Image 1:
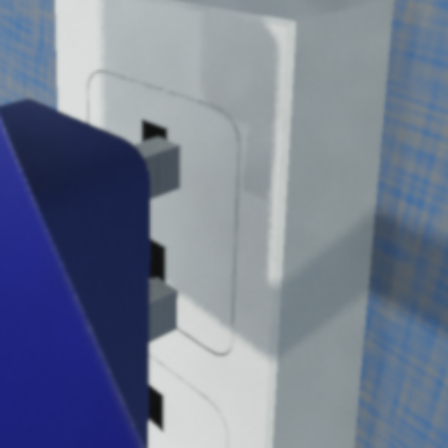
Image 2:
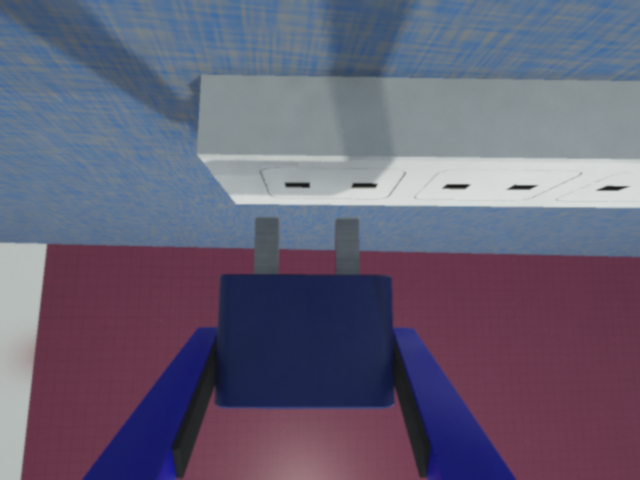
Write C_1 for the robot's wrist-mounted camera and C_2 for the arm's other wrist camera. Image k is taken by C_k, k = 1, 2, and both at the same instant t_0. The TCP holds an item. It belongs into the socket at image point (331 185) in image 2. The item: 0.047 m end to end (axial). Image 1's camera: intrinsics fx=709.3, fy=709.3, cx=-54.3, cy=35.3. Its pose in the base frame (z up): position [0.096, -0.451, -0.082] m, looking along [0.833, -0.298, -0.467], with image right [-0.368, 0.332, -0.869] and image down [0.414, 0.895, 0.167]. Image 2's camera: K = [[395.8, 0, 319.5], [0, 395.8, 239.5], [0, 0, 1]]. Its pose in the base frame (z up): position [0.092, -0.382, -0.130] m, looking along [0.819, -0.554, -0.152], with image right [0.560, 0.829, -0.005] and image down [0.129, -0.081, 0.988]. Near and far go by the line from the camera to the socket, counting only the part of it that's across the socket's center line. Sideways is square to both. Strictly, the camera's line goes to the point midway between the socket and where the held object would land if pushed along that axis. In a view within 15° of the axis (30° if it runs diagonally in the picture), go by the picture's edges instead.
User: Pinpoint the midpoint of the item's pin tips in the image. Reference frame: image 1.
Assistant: (170, 233)
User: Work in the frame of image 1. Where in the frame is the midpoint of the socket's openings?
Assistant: (153, 204)
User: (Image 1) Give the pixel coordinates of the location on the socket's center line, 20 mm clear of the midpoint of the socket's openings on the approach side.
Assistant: (63, 238)
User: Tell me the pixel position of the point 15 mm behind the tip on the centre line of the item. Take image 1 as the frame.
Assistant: (88, 267)
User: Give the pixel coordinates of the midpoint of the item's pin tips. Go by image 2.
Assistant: (307, 218)
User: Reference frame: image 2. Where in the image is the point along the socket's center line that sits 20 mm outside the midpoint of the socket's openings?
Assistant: (331, 245)
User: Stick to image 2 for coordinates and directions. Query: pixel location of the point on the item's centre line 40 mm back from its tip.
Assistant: (305, 367)
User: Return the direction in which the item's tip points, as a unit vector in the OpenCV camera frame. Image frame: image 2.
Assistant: [0.01, -0.99, 0.15]
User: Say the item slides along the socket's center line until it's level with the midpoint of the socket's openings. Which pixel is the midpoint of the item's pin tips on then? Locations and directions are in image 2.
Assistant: (307, 167)
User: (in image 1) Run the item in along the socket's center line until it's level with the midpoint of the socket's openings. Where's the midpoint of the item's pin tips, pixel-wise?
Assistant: (241, 204)
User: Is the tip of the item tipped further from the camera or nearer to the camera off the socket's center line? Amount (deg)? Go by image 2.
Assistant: 0.0 deg
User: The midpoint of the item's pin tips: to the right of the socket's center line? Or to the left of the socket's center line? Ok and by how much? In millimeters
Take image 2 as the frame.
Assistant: Left, 7 mm
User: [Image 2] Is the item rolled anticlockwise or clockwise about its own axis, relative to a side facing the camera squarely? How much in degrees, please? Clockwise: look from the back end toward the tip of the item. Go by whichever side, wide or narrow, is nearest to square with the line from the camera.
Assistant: Anticlockwise, 0.9 deg
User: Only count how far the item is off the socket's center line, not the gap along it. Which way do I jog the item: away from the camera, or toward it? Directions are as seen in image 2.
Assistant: away
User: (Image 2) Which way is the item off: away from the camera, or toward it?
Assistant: toward
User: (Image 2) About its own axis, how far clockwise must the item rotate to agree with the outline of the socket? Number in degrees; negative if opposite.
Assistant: 0.0
